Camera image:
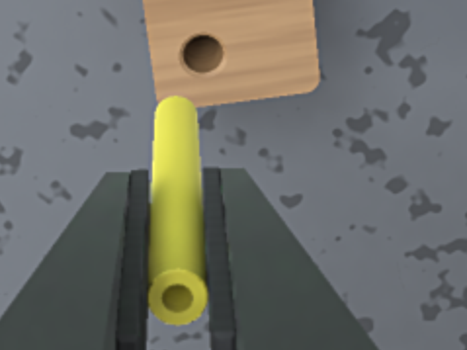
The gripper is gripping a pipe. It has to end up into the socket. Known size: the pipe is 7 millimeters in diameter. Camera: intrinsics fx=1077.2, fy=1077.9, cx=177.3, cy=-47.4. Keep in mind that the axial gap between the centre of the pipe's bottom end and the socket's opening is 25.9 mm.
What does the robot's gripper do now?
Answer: Tilt the pipe's rear end 3.9 degrees further from the camera, pivoting on its tip. Shift the pipe 6 mm to the right. Then slide it straight in.

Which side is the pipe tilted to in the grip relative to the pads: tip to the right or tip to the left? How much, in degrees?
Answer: 0.0 degrees
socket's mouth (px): (203, 55)
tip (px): (176, 116)
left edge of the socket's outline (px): (183, 58)
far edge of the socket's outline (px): (205, 74)
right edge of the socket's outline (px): (223, 52)
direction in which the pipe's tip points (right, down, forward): [0.00, -0.21, 0.98]
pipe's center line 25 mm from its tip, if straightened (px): (183, 189)
